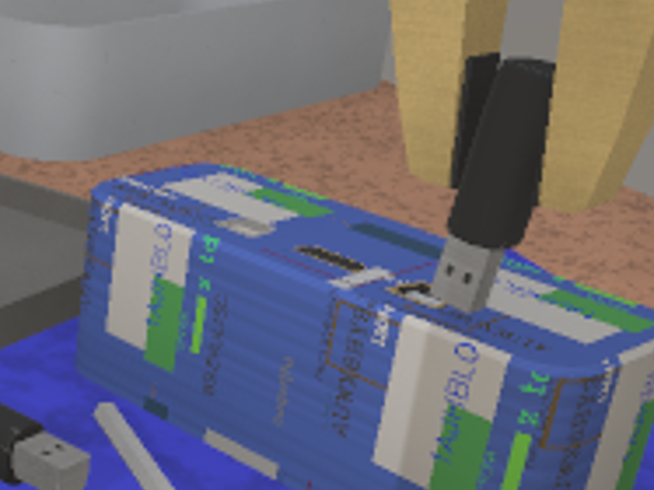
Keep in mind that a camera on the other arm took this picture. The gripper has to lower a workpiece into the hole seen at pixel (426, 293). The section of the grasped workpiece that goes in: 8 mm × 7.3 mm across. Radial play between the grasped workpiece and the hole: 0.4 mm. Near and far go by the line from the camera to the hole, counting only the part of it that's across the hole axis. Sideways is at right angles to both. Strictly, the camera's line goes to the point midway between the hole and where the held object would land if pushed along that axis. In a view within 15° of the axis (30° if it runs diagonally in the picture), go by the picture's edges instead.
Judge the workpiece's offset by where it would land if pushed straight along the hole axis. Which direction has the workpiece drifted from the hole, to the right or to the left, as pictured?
It has drifted to the right.
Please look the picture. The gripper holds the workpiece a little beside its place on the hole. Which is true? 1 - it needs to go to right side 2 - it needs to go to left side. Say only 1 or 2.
2
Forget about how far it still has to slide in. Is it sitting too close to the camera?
Yes
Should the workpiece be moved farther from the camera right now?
Yes
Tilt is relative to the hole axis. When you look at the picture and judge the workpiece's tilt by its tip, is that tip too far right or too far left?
The tip is too far left.
